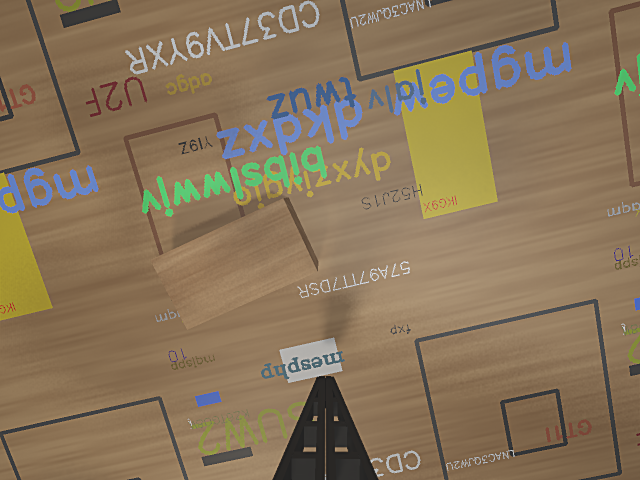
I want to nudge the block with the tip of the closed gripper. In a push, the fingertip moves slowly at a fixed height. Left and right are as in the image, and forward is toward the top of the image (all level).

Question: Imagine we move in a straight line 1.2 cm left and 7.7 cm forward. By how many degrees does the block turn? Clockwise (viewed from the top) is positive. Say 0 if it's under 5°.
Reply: -37
